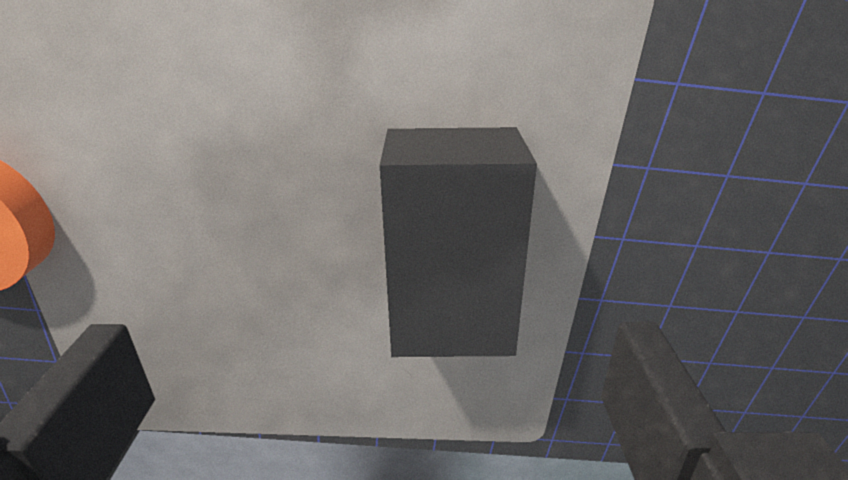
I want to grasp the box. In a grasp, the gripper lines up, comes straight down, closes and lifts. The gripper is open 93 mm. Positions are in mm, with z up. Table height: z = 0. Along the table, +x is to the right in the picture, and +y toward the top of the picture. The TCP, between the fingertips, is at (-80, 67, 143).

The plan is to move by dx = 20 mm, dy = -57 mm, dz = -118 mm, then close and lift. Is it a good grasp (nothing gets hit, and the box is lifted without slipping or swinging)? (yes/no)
yes

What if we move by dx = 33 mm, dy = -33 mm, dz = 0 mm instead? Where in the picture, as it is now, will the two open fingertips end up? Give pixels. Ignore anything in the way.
(326, 468) and (724, 466)

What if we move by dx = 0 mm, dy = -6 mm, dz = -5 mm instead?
(163, 366) and (595, 365)

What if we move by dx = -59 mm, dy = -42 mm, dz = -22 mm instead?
(17, 418) and (346, 416)

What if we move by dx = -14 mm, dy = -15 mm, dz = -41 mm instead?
(182, 299) and (504, 298)
